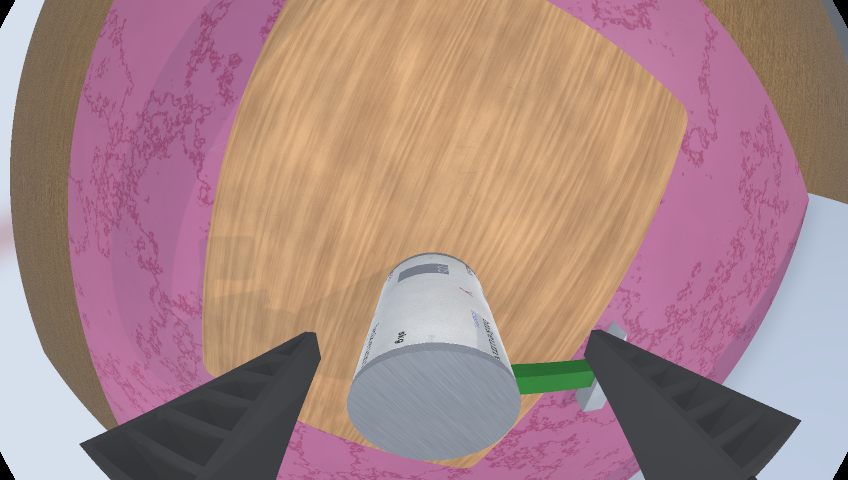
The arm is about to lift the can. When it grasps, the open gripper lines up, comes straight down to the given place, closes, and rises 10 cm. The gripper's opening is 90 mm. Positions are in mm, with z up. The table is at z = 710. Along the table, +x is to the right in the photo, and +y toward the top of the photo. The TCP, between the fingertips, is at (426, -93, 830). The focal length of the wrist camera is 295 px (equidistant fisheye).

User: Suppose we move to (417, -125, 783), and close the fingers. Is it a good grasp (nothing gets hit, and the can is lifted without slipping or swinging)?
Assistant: Yes

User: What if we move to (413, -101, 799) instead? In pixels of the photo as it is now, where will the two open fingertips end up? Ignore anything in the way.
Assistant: (316, 317) and (525, 320)

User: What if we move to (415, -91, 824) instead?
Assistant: (295, 331) and (555, 334)

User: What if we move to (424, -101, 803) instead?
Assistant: (339, 323) and (552, 323)

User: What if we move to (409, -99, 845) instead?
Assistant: (260, 383) and (556, 393)
